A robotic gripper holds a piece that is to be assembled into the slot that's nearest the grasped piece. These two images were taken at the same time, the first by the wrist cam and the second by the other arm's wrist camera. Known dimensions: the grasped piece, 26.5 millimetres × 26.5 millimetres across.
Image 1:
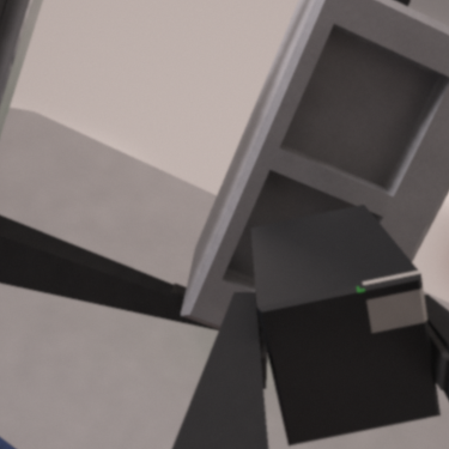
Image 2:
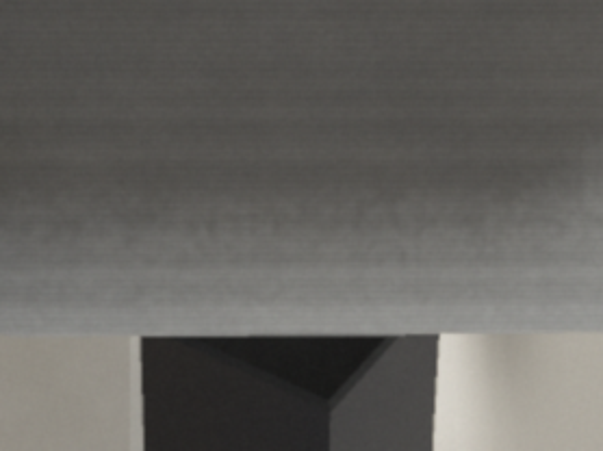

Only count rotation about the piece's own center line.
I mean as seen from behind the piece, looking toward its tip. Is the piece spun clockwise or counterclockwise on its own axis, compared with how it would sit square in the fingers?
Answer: Counterclockwise

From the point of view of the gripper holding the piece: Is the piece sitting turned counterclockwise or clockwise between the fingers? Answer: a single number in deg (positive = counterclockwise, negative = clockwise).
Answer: +13

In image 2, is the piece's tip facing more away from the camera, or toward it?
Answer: Toward

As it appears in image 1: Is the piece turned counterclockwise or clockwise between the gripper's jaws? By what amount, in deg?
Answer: Counterclockwise, 13°

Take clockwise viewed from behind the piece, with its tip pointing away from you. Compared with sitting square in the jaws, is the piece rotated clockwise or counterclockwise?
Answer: Counterclockwise
